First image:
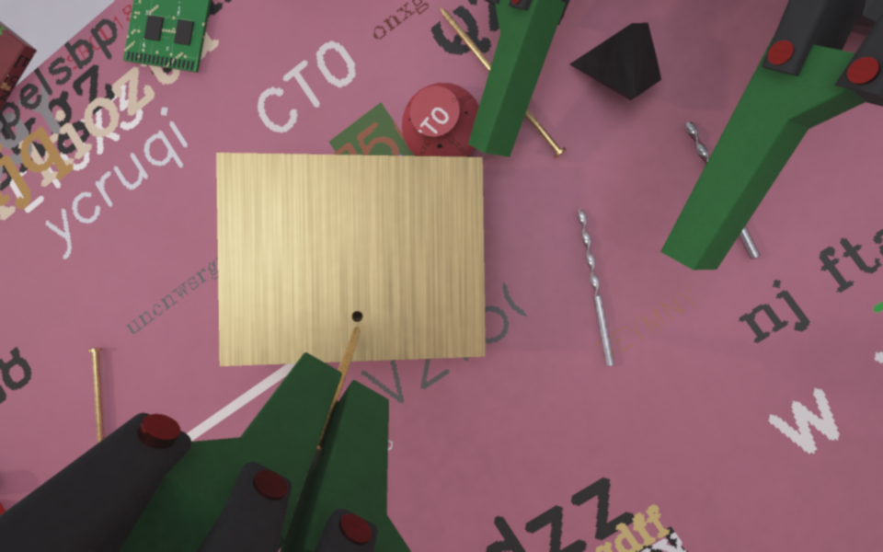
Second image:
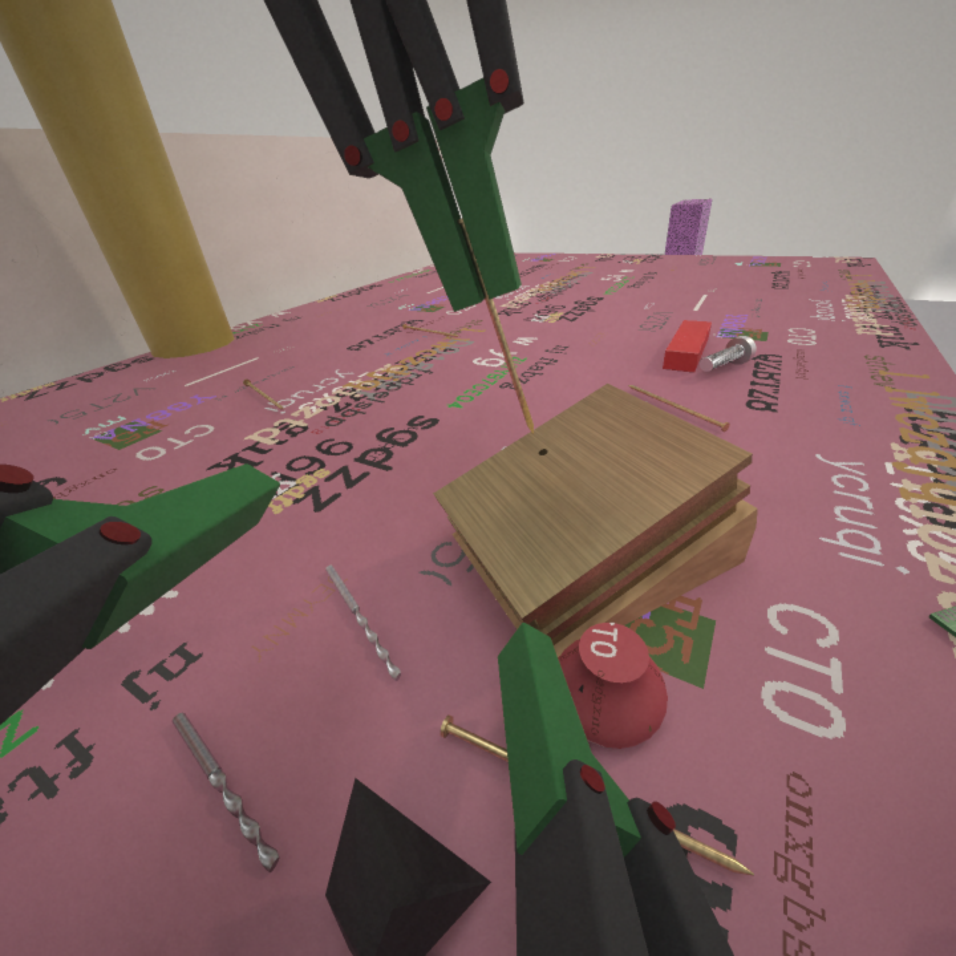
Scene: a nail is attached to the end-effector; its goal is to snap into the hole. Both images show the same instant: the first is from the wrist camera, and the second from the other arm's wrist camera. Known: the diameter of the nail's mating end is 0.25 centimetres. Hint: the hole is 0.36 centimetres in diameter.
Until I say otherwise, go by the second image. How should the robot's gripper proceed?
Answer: Tilt the nail's back end 14.4 deg to the near side, pivoting on its tip. Move the nail 1 mm right and 2 mm to the near side. Then push it straight in.
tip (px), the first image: (358, 326)
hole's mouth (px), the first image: (357, 316)
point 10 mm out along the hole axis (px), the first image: (356, 318)
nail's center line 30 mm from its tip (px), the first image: (344, 365)
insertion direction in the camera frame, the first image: [-0.14, 0.00, 0.99]
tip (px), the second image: (533, 433)
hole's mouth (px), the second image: (543, 452)
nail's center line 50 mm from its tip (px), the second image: (487, 295)
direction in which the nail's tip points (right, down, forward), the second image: [0.33, 0.85, 0.42]
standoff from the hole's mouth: 8 mm
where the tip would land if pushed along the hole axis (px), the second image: (538, 449)
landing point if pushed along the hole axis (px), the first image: (358, 324)
